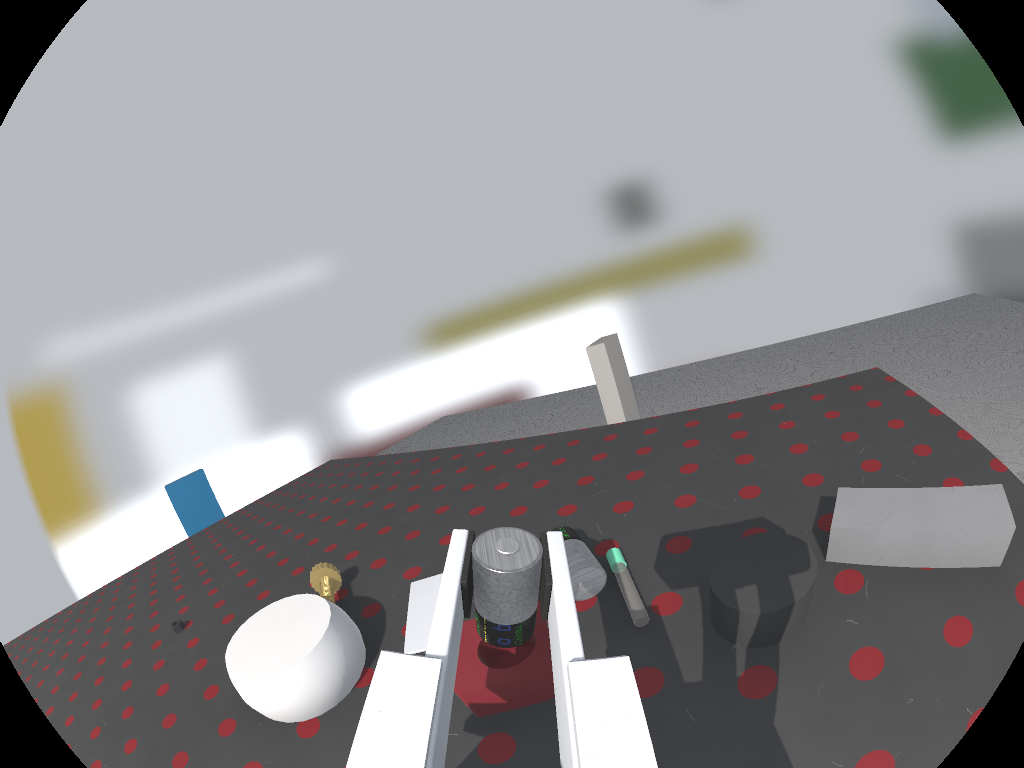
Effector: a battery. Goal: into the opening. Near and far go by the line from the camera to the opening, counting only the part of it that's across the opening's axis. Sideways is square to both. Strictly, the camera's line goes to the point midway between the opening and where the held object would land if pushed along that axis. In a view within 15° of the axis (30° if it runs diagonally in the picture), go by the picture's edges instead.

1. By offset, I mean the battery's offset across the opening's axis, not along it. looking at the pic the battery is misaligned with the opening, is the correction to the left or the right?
to the left
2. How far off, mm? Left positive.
-4.3 mm
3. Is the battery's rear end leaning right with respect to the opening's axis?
Yes
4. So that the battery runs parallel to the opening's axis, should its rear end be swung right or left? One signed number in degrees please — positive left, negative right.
16
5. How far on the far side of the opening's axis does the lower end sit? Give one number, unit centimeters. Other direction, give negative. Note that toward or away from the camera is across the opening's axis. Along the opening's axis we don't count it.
0.05
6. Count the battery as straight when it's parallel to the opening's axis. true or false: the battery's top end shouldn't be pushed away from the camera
false
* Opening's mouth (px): (506, 645)
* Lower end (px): (505, 625)
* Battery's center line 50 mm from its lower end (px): (507, 547)
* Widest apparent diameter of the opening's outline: 61 px
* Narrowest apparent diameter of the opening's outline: 42 px
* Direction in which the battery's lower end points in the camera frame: [-0.02, 0.96, 0.27]
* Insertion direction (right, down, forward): [0.32, 0.94, 0.14]
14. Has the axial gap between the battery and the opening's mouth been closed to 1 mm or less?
No
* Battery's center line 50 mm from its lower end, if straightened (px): (462, 542)
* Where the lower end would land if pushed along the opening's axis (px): (514, 640)
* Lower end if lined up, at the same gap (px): (497, 630)
